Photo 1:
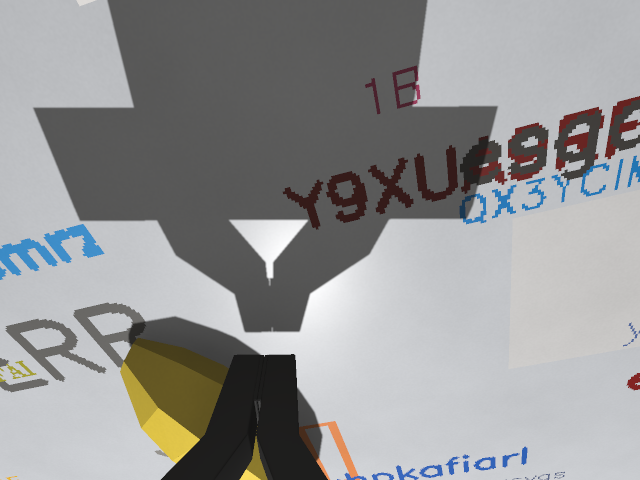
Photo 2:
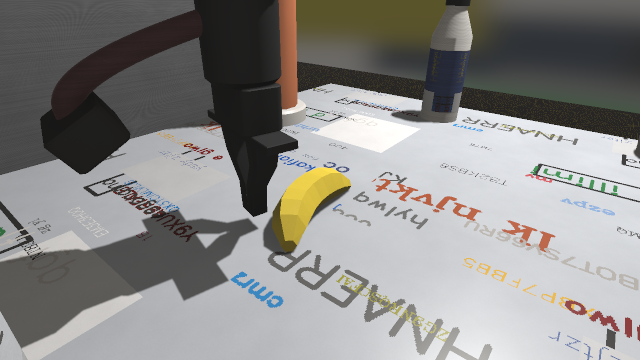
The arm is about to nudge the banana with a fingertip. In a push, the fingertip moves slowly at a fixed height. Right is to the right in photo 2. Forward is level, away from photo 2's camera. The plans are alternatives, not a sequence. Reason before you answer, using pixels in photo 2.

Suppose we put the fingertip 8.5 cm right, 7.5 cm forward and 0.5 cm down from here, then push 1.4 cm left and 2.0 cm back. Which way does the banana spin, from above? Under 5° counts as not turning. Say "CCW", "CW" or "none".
Center of mass: (308, 198)
Path: (355, 172) to (342, 182)
Looking along the push, its line passes 0.3 cm left of the center of mass.
That leaves almost no lever to turn it.
Answer: none

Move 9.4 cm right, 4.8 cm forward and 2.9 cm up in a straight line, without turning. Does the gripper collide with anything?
Path of the gripper's tip: (255, 209) to (371, 151)
Height above the table: 1.2 cm to 4.1 cm
After 0.7 cm, a finger hits the banana at (275, 207).
Answer: Yes
